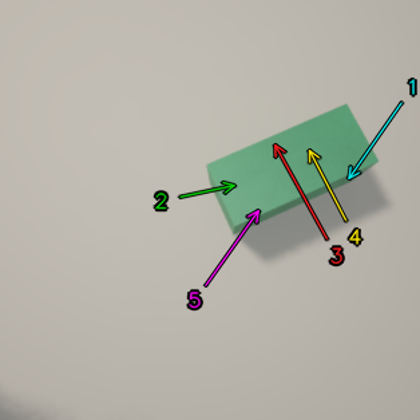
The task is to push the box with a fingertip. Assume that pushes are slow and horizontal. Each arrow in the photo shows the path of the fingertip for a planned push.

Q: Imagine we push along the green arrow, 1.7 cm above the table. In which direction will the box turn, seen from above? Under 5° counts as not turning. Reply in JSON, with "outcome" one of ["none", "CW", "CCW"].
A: {"outcome": "none"}
